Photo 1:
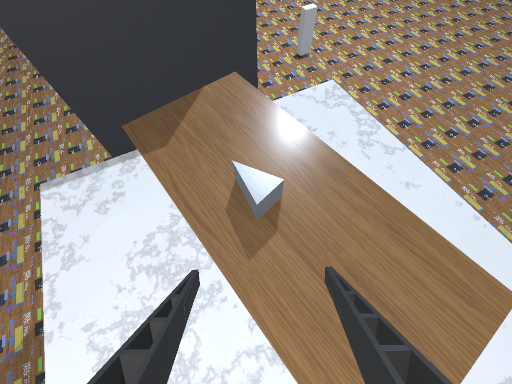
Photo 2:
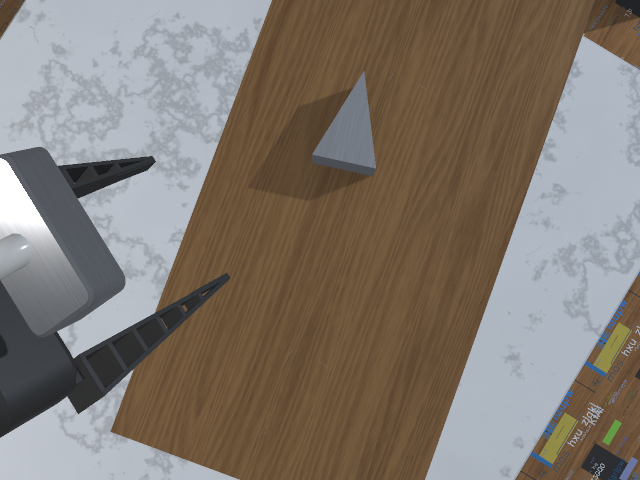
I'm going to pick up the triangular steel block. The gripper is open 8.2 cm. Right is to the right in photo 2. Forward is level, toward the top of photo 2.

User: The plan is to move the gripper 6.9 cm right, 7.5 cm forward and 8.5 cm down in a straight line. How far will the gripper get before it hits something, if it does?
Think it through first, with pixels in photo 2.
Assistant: Path of the gripper's tip: (186, 220) to (301, 127)
Height above the table: 12.4 cm to 3.8 cm
Nothing is in the way.
Answer: All the way
